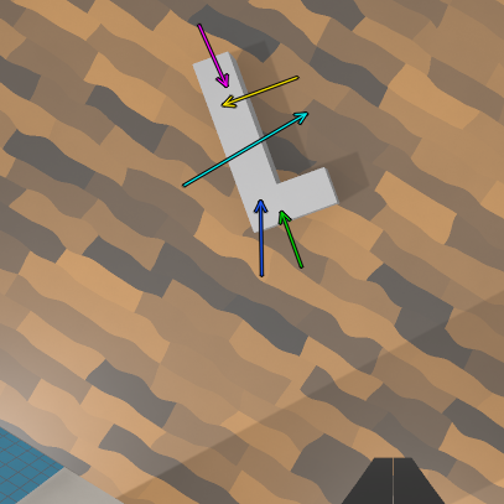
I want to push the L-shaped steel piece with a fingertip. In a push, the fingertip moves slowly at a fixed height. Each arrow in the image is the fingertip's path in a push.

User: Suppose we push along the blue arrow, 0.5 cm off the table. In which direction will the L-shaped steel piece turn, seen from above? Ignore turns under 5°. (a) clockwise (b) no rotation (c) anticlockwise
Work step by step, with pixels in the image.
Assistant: The push goes from (261, 275) to (260, 201).
In the image, it goes mostly up.
The center of mass is at (258, 155).
The push's line passes through the center of mass.
Pushing up, through the center of mass, slides it with almost no turn.
Answer: b
